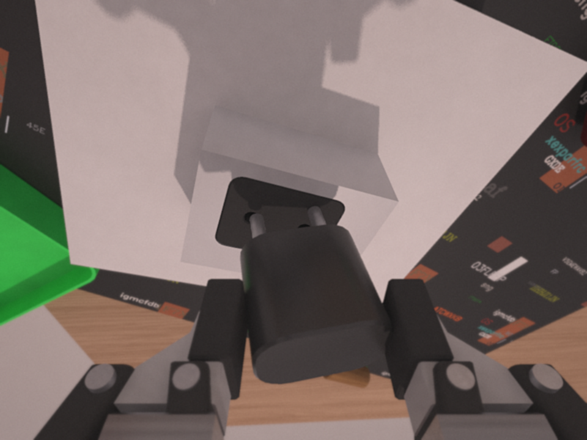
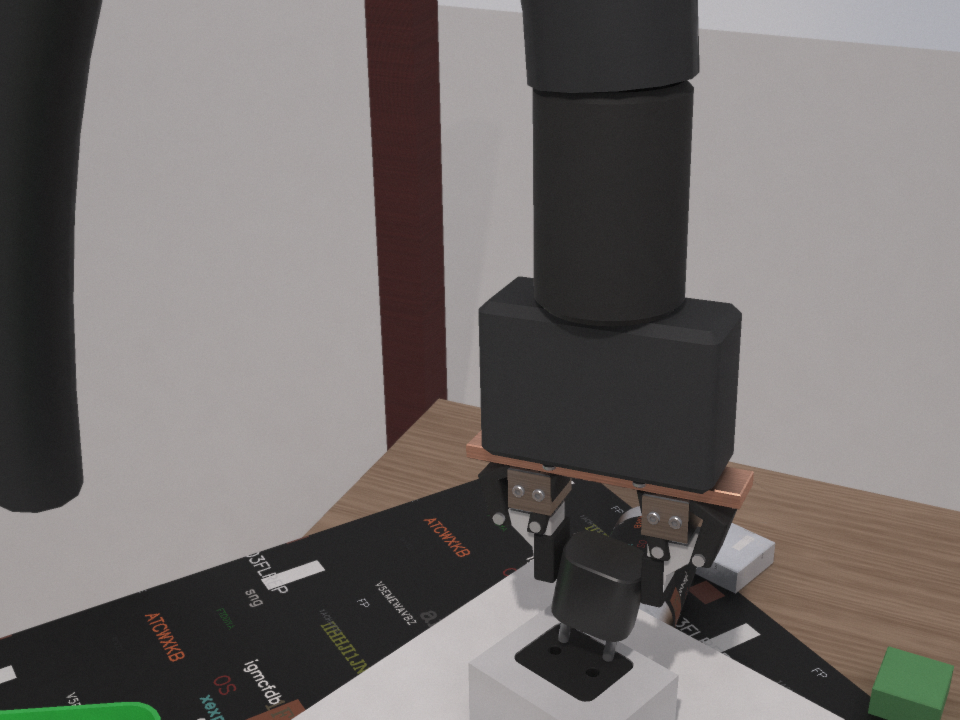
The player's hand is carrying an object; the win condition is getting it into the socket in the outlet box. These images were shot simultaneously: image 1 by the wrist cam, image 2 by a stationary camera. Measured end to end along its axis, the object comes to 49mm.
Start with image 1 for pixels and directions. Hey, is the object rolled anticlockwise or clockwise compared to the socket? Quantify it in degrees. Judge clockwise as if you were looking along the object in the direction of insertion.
anticlockwise, 19°
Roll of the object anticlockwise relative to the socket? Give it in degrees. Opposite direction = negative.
19
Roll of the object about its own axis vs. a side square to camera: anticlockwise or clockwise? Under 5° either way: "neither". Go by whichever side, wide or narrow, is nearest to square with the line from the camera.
clockwise
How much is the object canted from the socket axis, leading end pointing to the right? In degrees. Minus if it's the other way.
-9
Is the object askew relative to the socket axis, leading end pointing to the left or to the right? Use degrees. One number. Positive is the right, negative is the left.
-9
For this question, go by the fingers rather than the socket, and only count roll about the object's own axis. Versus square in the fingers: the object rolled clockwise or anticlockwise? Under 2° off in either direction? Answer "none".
none
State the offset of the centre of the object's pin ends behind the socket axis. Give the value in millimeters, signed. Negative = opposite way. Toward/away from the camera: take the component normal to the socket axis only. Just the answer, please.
-6
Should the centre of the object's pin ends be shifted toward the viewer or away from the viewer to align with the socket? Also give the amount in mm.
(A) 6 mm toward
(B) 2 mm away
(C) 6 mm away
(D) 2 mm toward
C
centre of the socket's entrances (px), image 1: [278, 224]
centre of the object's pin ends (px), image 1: [285, 213]
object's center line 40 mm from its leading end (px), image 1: [315, 322]
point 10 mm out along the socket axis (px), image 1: [278, 245]
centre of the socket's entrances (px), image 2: [573, 660]
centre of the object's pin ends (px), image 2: [585, 649]
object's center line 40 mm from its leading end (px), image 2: [603, 572]
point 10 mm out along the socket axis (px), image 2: [574, 640]
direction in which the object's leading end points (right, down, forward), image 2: [-0.13, 0.84, 0.52]
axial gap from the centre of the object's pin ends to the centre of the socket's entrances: 2 mm
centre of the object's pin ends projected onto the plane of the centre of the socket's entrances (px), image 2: [585, 652]
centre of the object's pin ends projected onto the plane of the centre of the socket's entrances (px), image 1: [285, 210]
